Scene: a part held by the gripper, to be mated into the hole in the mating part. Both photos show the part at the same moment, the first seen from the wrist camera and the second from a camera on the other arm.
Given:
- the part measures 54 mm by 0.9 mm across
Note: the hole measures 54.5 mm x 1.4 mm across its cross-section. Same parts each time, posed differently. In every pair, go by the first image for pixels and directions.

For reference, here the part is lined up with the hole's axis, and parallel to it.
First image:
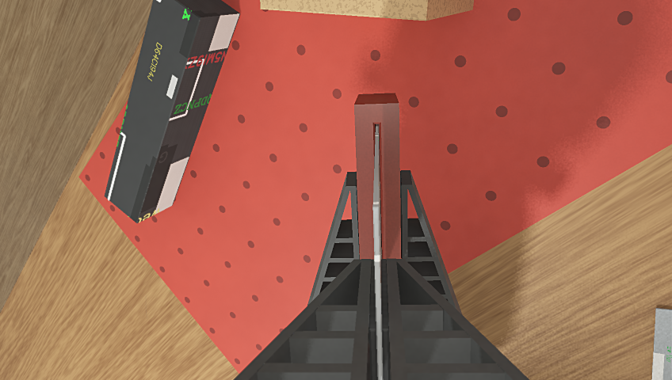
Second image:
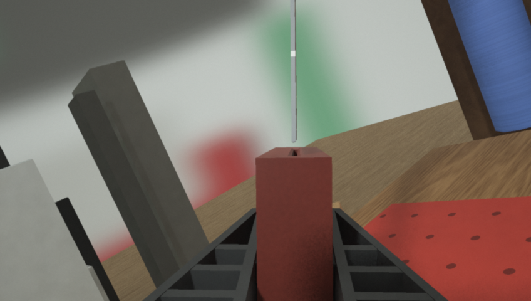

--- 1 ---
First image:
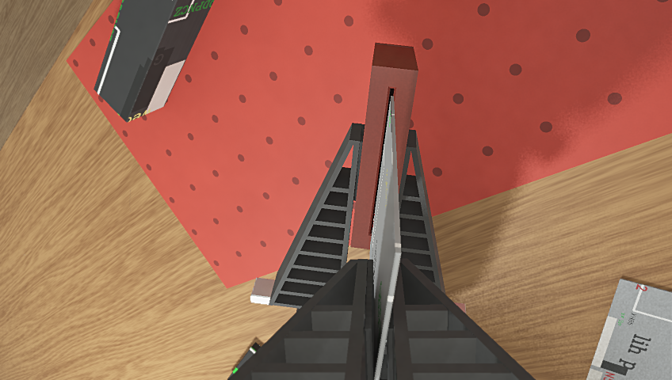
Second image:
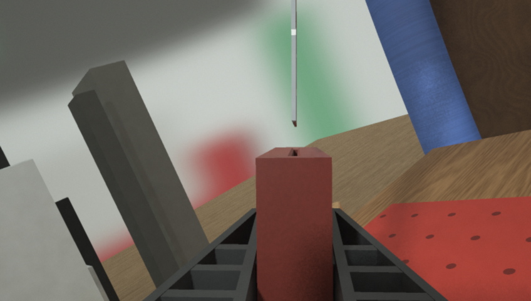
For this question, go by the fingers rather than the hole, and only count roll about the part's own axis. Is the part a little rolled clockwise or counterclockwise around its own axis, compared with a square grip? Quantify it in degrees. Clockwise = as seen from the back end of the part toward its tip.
Clockwise, 8°
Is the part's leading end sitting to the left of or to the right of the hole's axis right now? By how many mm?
0.0 mm
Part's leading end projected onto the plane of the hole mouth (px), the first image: [381, 166]
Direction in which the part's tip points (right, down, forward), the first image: [0.07, -0.44, 0.89]

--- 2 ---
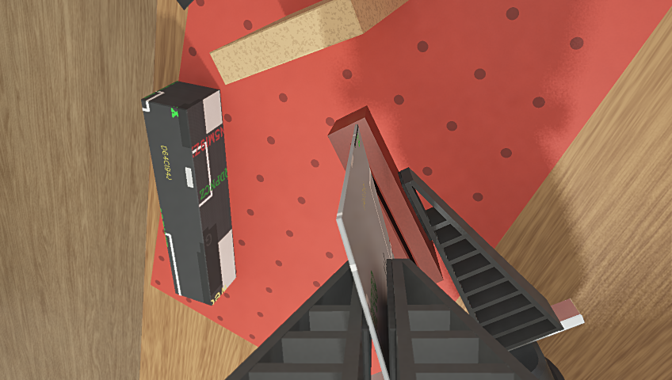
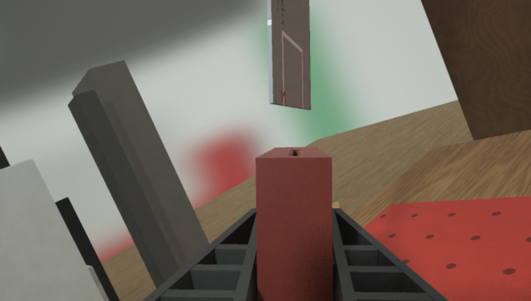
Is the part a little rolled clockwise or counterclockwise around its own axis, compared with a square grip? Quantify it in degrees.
Counterclockwise, 13°
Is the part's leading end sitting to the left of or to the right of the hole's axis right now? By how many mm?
Left, 3.3 mm
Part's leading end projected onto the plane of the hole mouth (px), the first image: [377, 191]
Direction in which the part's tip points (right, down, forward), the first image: [0.05, -0.30, 0.95]
